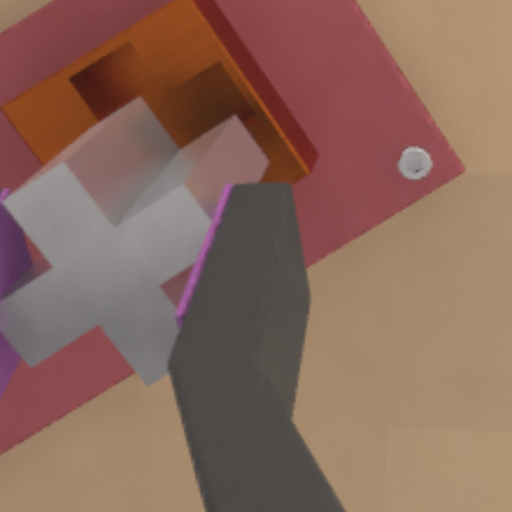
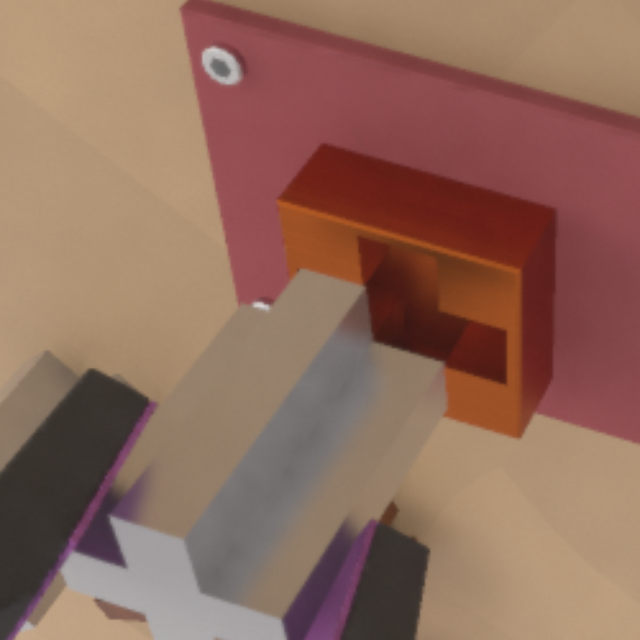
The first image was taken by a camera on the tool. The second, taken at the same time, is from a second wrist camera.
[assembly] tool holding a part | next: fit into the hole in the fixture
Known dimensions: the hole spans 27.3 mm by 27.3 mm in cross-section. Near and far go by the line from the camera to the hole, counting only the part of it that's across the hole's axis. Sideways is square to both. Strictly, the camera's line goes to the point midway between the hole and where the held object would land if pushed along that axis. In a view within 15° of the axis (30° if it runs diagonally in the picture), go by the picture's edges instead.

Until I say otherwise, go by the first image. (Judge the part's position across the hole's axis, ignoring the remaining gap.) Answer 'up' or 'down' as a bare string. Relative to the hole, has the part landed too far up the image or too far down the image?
down
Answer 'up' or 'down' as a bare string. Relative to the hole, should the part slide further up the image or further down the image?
up
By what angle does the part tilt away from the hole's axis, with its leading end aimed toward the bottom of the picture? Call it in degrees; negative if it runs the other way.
0
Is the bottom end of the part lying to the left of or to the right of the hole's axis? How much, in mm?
Right, 4.3 mm
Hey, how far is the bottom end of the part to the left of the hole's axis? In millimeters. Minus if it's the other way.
-4.3
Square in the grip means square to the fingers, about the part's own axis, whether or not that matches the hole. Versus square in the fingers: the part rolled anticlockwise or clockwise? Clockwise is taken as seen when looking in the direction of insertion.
Anticlockwise
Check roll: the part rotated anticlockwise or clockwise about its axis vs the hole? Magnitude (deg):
Anticlockwise, 1 degree
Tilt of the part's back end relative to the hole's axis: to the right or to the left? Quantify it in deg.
Right, 1 degree
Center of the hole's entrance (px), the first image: (156, 141)
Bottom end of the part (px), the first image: (173, 189)
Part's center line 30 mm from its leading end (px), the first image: (120, 258)
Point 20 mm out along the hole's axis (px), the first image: (121, 178)
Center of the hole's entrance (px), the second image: (403, 327)
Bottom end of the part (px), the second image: (345, 355)
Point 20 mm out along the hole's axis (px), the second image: (327, 444)
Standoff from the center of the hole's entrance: 11.3 mm
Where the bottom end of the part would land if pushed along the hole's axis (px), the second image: (388, 292)
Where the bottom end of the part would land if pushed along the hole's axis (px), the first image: (190, 168)
